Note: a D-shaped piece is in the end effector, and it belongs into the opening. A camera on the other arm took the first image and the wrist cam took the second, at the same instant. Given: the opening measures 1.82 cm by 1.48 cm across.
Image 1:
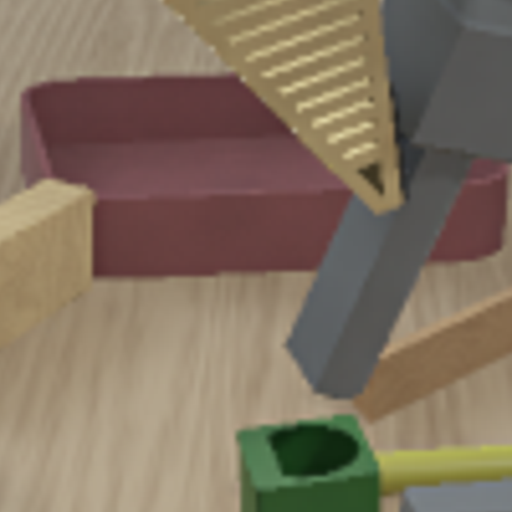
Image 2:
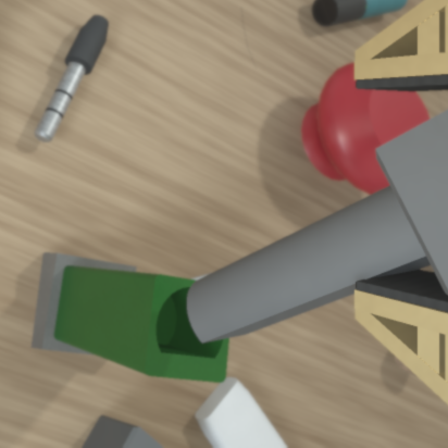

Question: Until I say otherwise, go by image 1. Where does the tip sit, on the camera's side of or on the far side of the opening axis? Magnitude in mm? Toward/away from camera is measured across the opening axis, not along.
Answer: 3.9 mm to the far side
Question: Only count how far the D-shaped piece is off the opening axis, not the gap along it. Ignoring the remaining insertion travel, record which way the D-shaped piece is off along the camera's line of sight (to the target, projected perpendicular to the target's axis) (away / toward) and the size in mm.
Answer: Away, 3.9 mm
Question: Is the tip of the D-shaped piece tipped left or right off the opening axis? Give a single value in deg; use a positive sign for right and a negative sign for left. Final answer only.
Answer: -24
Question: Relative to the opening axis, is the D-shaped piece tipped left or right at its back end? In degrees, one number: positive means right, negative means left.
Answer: 24
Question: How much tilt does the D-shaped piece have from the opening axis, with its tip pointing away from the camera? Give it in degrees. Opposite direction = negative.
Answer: 4
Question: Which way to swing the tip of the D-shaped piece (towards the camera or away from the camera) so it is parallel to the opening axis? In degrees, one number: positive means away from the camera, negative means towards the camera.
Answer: -4
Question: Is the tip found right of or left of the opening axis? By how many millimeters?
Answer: 3.0 mm right
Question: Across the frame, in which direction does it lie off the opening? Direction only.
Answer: right
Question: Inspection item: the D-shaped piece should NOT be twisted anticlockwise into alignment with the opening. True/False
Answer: True
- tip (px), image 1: (320, 372)
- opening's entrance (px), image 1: (306, 450)
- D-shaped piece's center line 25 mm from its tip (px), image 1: (378, 249)
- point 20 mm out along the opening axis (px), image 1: (301, 345)
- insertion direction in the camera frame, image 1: [0.08, 0.92, 0.38]
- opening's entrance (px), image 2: (191, 328)
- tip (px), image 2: (215, 316)
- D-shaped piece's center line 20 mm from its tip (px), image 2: (291, 284)
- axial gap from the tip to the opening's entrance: 12.9 mm
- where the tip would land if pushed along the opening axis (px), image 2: (180, 310)
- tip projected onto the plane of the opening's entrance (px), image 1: (323, 438)
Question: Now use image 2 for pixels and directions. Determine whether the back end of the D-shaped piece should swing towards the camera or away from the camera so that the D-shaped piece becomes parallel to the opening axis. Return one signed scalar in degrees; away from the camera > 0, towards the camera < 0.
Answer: -7
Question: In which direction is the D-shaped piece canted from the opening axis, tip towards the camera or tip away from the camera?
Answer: towards
